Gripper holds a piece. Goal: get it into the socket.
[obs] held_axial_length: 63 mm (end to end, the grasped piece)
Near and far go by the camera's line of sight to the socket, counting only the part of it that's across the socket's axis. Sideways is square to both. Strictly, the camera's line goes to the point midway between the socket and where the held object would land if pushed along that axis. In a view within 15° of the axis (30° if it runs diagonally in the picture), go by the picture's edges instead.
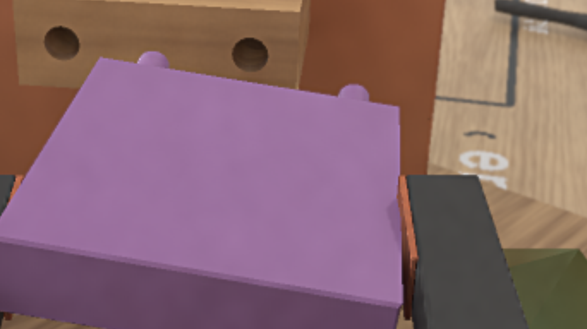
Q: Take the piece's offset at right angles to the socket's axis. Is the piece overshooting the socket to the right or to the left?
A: right
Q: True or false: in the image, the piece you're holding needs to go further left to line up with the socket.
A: True
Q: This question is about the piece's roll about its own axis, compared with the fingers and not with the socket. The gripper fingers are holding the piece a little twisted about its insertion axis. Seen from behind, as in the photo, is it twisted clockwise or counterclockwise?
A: Clockwise
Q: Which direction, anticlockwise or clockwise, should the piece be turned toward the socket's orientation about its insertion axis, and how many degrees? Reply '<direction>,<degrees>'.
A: anticlockwise,6
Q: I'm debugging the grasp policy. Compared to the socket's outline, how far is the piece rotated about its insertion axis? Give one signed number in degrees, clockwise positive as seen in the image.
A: 6°
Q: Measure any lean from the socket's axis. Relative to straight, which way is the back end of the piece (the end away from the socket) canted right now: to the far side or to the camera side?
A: Far side
